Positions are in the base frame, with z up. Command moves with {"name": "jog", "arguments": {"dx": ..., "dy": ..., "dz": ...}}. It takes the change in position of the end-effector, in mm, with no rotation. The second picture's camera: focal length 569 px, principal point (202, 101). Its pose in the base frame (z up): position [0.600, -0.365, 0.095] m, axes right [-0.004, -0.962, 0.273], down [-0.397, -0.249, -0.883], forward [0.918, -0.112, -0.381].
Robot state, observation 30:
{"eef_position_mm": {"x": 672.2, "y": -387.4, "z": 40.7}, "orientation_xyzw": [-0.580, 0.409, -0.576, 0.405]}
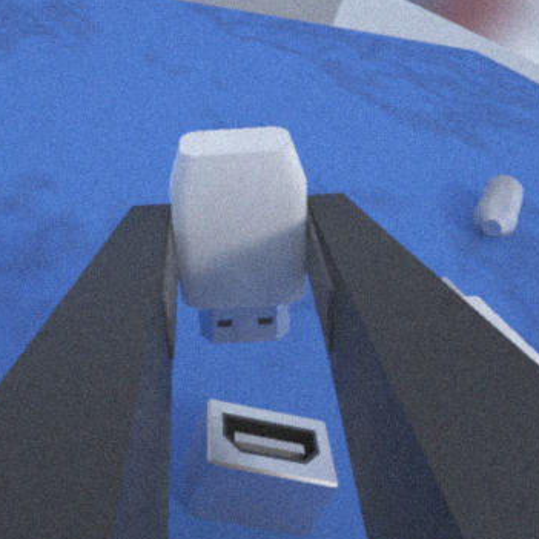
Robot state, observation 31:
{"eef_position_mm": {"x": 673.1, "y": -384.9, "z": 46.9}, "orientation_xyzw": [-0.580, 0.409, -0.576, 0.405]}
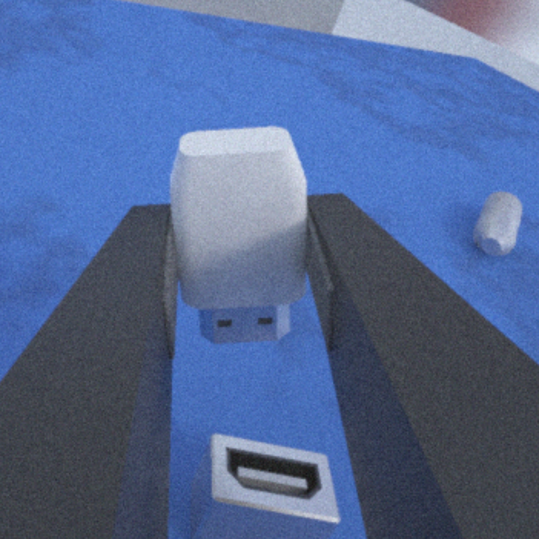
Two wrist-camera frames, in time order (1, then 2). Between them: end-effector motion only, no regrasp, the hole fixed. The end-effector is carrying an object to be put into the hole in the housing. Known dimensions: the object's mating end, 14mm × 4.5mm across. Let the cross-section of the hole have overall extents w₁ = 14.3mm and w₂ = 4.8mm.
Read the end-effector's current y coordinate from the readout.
-384.9 mm
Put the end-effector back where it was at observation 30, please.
{"name": "jog", "arguments": {"dx": -0.9, "dy": -2.5, "dz": -6.2}}
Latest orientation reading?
[-0.580, 0.409, -0.576, 0.405]
